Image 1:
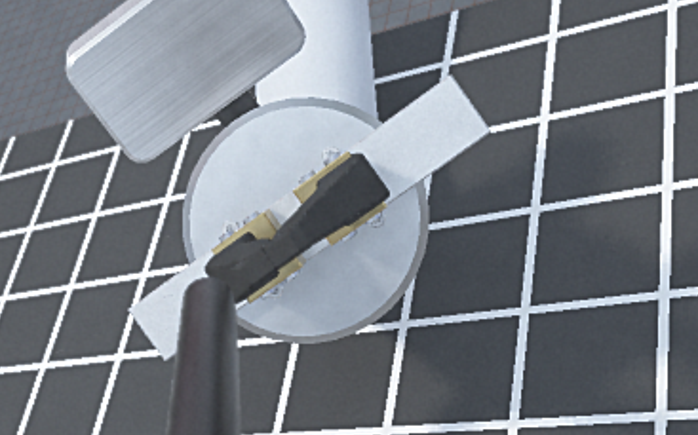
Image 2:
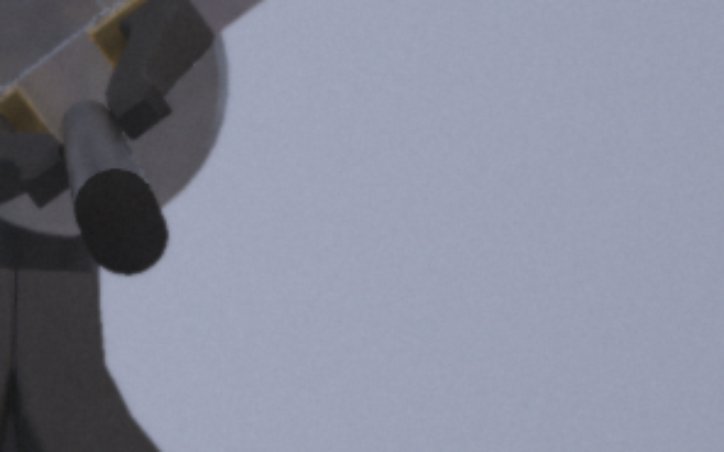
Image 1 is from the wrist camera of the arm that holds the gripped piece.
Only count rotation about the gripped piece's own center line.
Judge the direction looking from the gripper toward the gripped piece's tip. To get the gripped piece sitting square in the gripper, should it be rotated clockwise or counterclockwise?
clockwise
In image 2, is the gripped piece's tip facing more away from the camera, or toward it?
toward
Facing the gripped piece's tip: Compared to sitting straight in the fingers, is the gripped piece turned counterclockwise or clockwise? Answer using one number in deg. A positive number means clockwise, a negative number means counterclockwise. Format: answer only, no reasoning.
13
